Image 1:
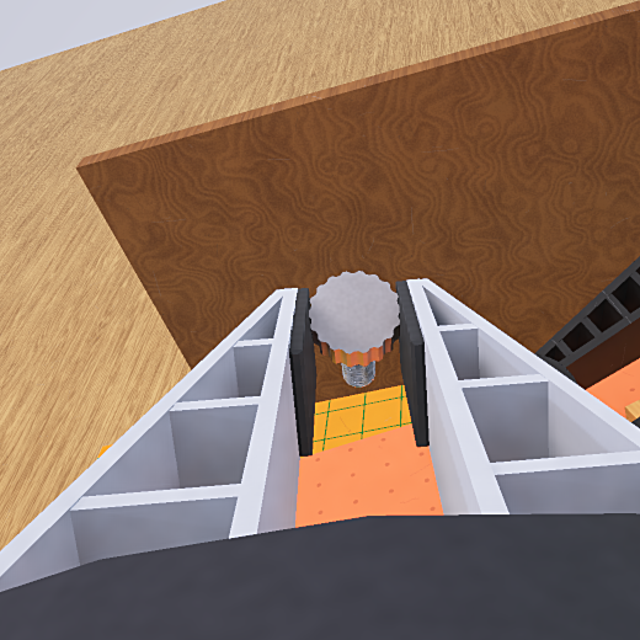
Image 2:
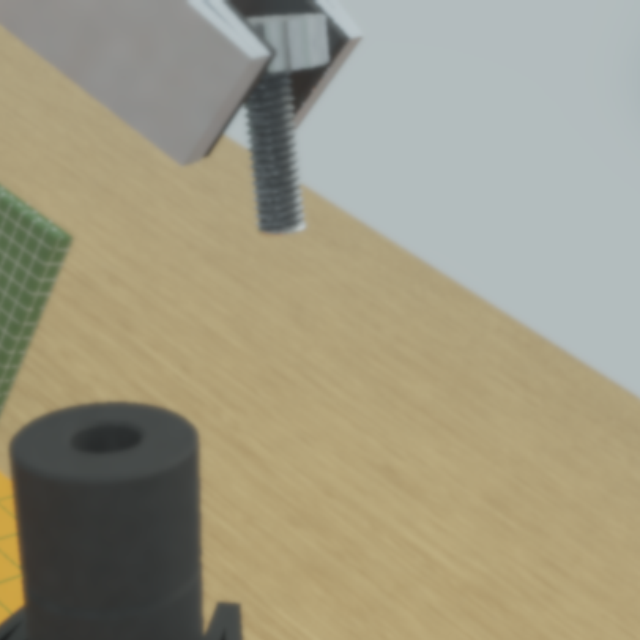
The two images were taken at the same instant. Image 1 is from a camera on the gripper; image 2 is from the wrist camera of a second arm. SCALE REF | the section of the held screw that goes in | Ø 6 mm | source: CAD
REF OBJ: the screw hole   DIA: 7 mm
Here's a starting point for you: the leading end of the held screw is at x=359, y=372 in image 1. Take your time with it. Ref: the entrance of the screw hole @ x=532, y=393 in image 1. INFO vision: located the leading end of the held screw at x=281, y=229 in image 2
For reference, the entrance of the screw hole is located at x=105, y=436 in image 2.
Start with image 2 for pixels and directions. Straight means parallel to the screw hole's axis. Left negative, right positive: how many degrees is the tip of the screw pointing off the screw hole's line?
6°
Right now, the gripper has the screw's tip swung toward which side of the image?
Right
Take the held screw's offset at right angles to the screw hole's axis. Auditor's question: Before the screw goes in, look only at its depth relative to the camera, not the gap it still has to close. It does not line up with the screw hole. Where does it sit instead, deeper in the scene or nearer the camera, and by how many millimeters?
Deeper in the scene, 26.1 mm
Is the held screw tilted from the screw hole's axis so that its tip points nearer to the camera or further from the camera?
Nearer
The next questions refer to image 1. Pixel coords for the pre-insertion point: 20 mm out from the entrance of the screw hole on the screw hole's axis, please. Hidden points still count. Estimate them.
x=543, y=339
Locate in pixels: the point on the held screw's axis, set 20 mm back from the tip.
x=355, y=321
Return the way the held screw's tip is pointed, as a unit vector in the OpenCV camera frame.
[0.00, 0.49, 0.87]
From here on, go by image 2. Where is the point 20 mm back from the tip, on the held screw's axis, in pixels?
x=263, y=53
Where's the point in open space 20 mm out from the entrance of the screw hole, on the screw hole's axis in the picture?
x=93, y=238
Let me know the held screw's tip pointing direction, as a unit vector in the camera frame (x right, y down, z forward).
[0.07, 0.92, 0.38]
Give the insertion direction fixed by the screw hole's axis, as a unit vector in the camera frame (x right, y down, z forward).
[-0.04, 0.92, 0.39]
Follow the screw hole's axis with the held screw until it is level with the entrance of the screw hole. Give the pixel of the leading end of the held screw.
x=280, y=342
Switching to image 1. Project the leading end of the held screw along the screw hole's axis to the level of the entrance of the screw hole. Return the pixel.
x=364, y=408
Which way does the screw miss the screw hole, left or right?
left
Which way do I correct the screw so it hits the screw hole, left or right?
right
